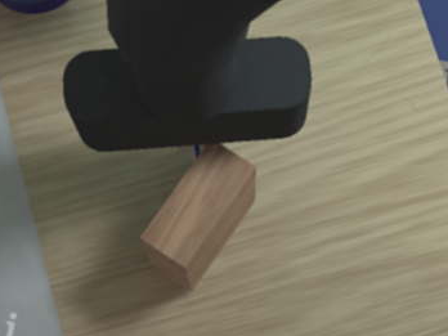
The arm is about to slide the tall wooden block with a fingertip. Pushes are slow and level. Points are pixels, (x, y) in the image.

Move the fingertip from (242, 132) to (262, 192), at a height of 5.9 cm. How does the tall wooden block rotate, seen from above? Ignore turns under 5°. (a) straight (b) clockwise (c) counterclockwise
b
